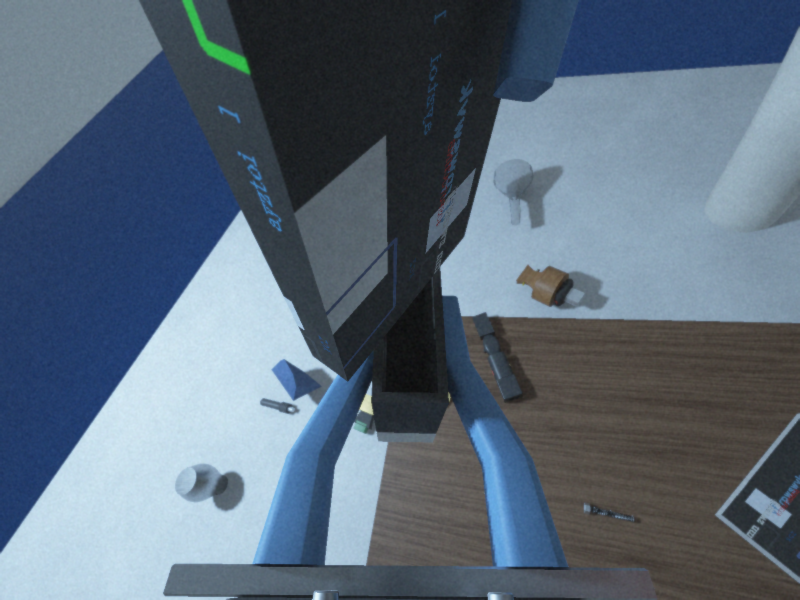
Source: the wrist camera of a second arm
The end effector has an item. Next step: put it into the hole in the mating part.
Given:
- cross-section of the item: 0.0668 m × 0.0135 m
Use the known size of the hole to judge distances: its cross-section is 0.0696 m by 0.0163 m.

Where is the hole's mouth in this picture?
(409, 292)
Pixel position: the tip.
(396, 290)
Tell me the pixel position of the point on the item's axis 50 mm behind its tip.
(399, 166)
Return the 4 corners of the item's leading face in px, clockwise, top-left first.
(433, 220), (464, 237), (347, 382), (312, 356)
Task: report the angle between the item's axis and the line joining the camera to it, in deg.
31.9°
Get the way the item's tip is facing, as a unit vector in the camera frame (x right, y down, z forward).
[-0.02, 0.51, 0.86]
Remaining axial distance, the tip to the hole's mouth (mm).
2.8 mm
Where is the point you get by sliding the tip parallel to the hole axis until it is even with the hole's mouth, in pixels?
(396, 295)
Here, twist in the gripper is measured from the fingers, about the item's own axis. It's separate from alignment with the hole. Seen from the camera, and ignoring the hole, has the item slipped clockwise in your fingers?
Yes
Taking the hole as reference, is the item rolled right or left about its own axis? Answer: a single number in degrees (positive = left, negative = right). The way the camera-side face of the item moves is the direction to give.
34.6
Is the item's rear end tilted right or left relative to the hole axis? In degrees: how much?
right, 0.7°
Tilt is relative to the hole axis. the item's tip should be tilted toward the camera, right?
yes
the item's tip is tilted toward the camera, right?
no
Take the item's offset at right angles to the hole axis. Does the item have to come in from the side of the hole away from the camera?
No
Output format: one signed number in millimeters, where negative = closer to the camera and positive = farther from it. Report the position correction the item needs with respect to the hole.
1.4
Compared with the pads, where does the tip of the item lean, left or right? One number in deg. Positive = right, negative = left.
3.1
